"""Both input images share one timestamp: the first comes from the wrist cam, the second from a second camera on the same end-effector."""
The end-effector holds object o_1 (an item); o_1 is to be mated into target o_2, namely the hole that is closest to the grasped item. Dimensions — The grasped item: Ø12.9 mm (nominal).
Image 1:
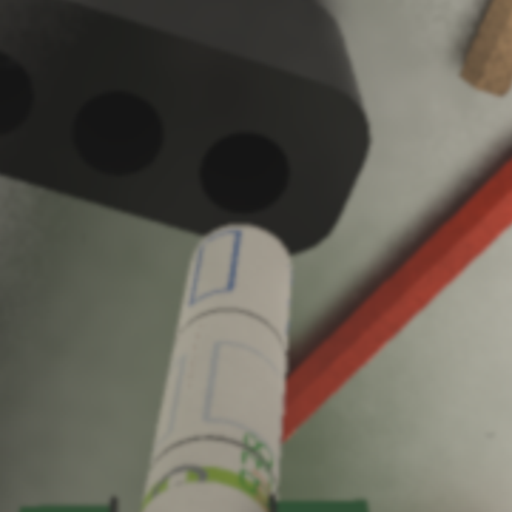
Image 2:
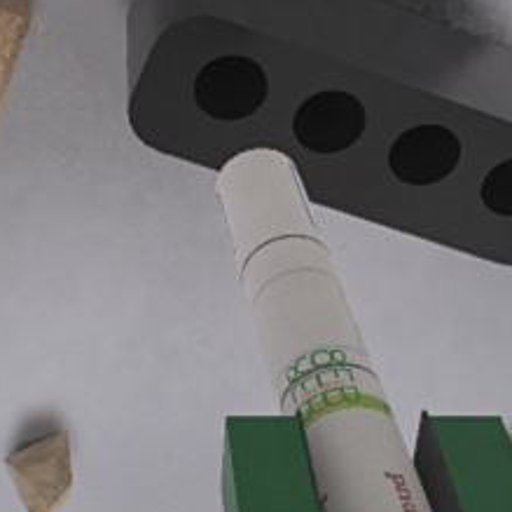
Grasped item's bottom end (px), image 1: (241, 271)
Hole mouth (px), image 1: (244, 173)
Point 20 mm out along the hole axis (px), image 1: (250, 237)
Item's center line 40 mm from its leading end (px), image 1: (217, 448)
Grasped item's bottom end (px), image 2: (256, 183)
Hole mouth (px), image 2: (230, 88)
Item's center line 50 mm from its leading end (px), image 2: (336, 416)
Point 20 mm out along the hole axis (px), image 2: (240, 146)
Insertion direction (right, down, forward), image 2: [0.01, -0.56, 0.83]
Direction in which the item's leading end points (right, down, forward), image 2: [-0.09, -0.58, 0.81]
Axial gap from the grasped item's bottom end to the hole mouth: 30 mm
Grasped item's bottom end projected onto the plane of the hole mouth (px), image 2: (240, 91)
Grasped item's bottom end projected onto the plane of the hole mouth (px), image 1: (232, 170)

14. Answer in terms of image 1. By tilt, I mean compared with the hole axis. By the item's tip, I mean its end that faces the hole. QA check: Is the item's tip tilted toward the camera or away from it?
The tip is tilted 2° away from the camera.

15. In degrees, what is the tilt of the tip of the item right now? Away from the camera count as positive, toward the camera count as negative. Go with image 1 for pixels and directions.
+2°

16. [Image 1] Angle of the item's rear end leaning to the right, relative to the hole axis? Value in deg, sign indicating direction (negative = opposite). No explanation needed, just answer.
-6

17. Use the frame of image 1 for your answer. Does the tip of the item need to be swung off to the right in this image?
No.
